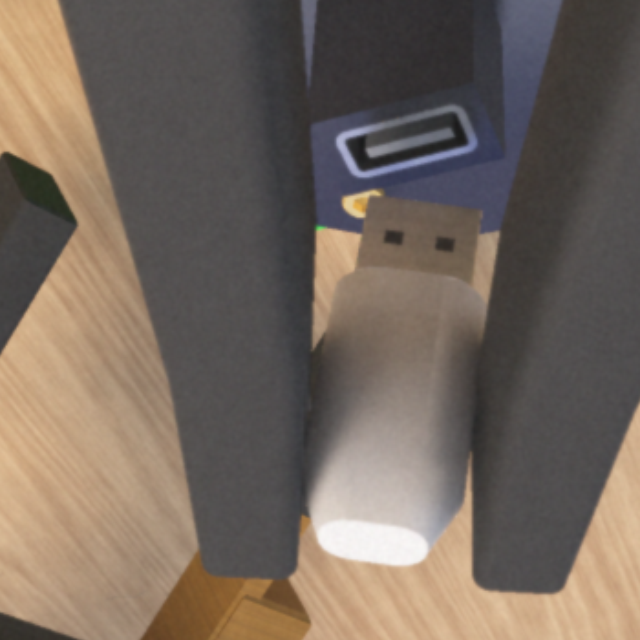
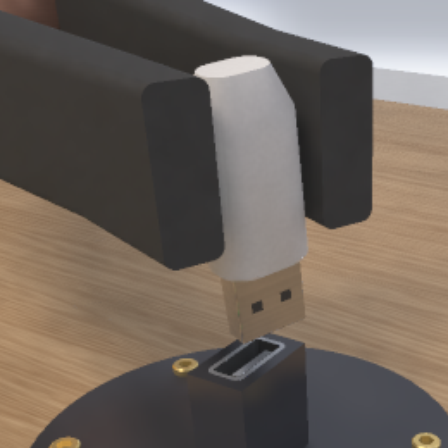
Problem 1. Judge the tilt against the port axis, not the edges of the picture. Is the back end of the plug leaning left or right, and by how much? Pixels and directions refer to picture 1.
Left, 5.9°
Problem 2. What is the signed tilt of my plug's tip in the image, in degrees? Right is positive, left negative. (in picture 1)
5.9°
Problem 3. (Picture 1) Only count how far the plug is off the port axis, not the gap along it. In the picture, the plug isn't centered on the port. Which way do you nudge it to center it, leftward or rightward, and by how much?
Leftward, 2 mm
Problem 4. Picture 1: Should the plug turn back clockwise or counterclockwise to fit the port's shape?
counterclockwise
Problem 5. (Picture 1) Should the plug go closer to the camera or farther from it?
Closer
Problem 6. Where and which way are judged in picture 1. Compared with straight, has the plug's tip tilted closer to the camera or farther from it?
Closer to the camera.
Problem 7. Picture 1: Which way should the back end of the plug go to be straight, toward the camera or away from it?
Toward the camera, by 2.7°.
